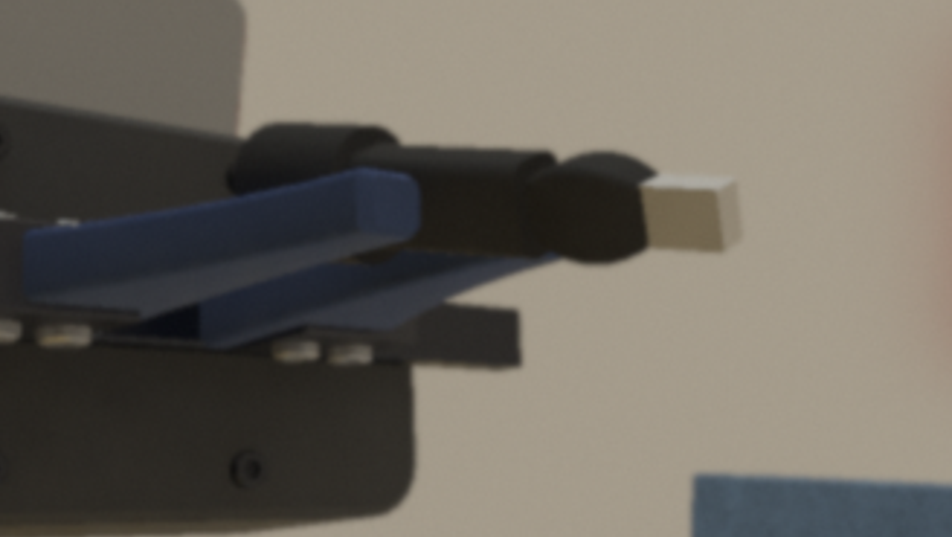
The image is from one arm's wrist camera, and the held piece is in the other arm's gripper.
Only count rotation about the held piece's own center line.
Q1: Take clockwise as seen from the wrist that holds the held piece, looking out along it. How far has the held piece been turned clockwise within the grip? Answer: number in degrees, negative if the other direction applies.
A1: 24
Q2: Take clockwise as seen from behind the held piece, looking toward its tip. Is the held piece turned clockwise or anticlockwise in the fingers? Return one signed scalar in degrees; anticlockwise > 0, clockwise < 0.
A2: -24
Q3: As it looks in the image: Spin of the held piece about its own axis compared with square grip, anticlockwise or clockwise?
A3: Anticlockwise
